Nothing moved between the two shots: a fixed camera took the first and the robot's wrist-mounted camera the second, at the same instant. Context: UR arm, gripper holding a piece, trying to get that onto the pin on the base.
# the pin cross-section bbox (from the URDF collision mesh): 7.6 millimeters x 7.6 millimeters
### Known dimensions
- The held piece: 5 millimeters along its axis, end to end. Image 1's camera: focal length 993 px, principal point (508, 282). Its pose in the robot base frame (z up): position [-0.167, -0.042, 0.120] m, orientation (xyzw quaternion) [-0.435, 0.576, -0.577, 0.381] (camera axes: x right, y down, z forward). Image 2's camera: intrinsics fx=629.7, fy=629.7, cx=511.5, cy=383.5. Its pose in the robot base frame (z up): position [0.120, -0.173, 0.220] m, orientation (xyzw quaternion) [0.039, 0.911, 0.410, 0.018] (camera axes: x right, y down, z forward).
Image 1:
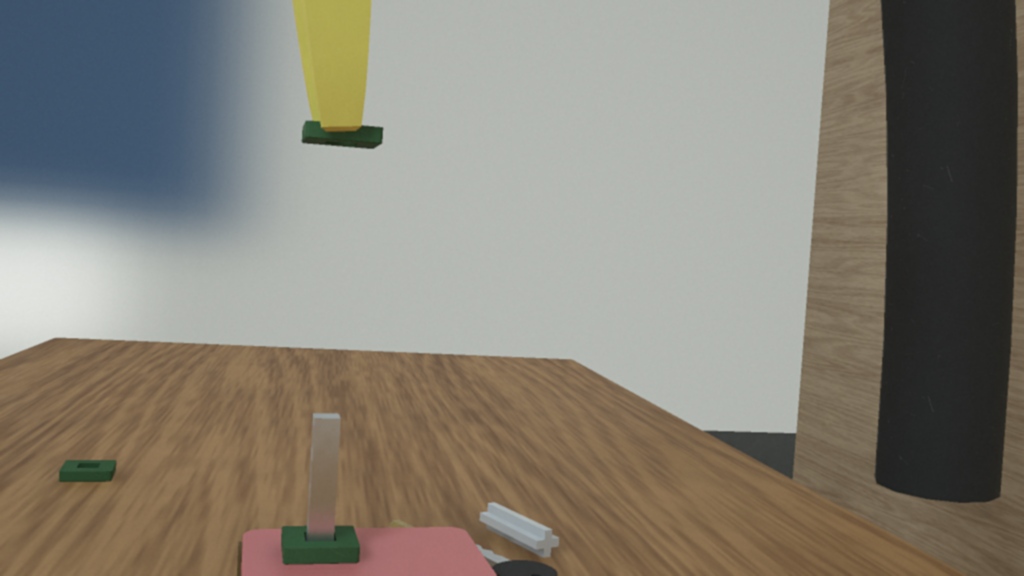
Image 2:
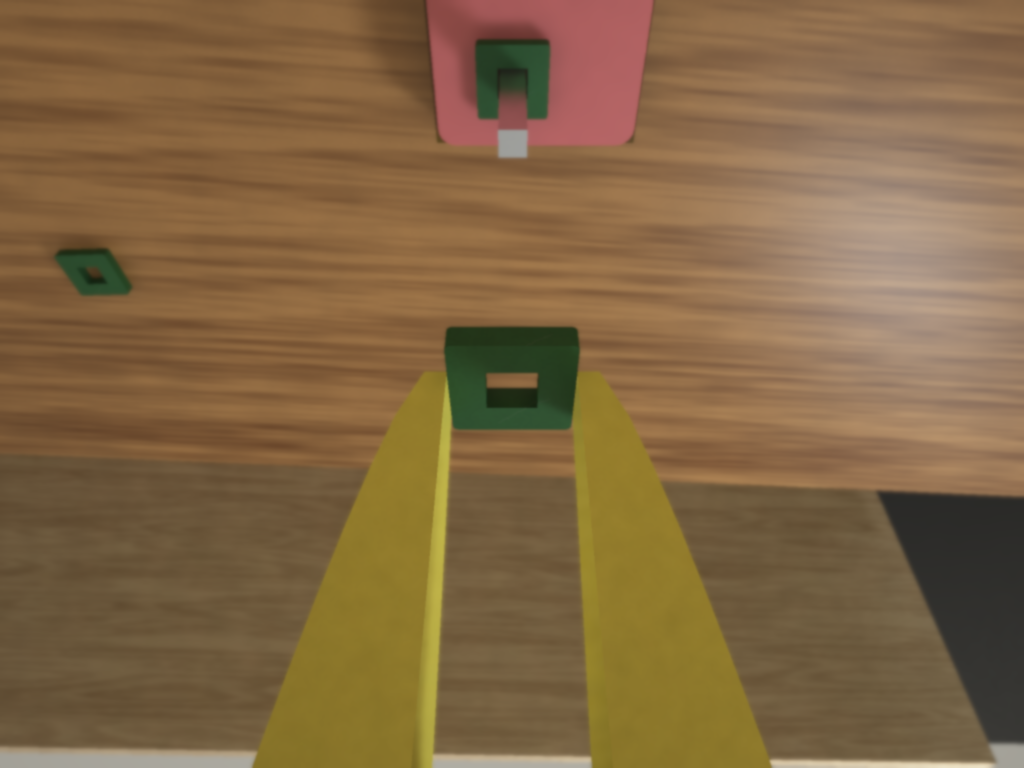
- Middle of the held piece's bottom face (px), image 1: (341, 143)
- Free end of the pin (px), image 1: (326, 415)
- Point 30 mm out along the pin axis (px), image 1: (332, 315)
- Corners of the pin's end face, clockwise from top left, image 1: (313, 413), (338, 413), (340, 418), (314, 418)
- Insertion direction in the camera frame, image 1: [-0.06, 1.00, 0.04]
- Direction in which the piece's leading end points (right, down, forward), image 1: [-0.06, 1.00, 0.04]
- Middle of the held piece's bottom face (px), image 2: (512, 370)
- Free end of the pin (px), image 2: (512, 143)
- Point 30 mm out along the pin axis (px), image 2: (512, 208)
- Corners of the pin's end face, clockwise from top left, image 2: (498, 129), (527, 129), (526, 157), (498, 157)
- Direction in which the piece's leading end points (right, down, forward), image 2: [0.00, -0.75, 0.66]
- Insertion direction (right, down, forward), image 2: [0.00, -0.75, 0.66]
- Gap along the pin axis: 0.0808 m
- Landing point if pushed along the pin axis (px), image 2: (512, 145)
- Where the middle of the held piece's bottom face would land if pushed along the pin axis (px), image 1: (325, 415)
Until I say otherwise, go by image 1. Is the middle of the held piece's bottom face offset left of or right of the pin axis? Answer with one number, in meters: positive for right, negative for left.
-0.0003
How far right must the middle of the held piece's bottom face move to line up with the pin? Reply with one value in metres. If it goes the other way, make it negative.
0.0003
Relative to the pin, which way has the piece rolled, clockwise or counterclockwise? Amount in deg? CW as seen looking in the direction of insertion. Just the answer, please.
0.0°
